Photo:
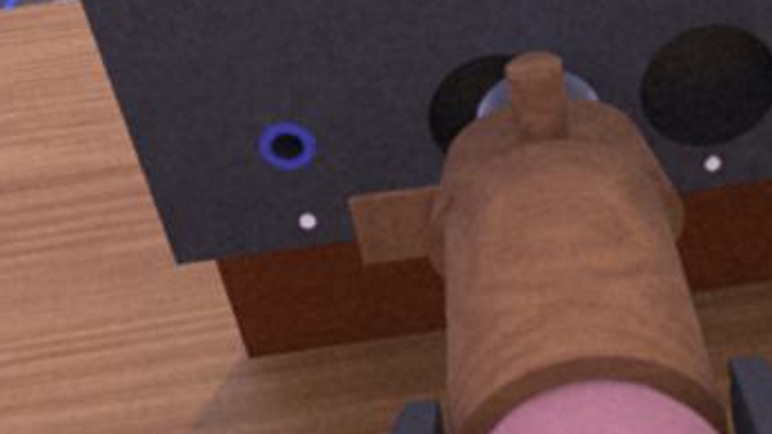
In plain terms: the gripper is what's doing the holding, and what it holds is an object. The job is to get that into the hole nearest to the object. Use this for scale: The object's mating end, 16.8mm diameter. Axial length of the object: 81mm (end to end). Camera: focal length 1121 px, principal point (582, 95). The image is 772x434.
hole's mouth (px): (500, 116)
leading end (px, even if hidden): (539, 120)
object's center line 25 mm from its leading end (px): (557, 238)
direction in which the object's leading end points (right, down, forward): [-0.11, -0.51, 0.85]
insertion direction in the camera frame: [-0.11, -0.51, 0.85]
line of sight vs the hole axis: 32°
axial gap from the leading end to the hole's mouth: 2 mm
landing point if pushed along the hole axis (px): (537, 111)
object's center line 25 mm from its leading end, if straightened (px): (557, 238)

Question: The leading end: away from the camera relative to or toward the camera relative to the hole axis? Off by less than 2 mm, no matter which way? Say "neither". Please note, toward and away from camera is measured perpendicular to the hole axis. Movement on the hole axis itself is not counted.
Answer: neither
